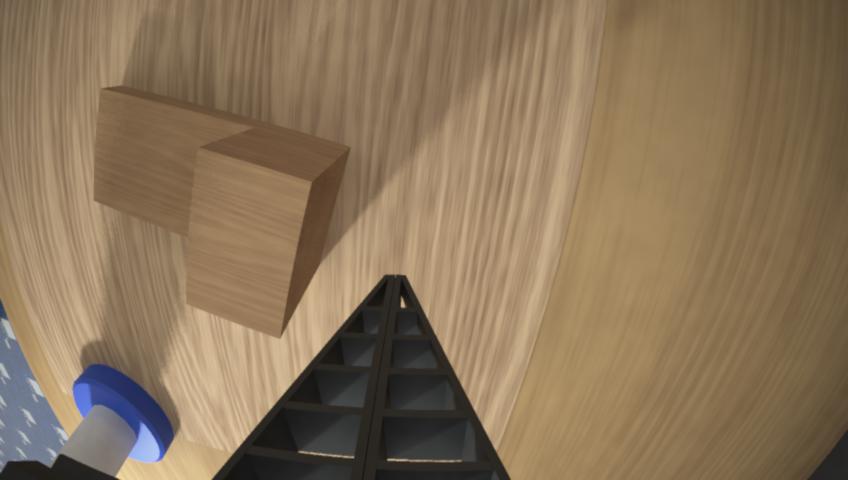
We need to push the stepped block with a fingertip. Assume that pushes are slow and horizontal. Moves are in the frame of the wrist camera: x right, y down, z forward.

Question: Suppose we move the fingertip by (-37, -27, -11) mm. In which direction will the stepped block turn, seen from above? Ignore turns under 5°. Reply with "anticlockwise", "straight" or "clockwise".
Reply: anticlockwise
